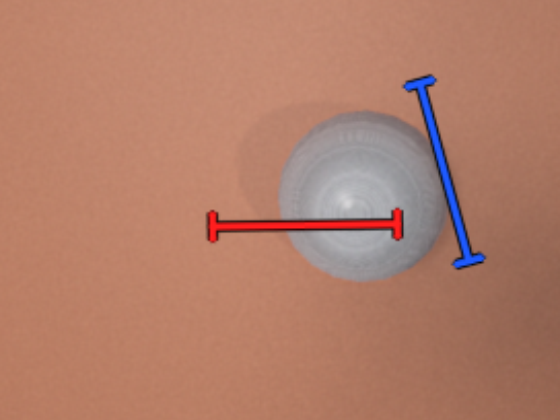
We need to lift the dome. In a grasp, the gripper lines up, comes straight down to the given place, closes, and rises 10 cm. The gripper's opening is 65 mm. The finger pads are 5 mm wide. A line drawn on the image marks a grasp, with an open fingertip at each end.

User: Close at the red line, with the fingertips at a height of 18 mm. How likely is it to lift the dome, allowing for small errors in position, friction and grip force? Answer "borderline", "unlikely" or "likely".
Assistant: unlikely
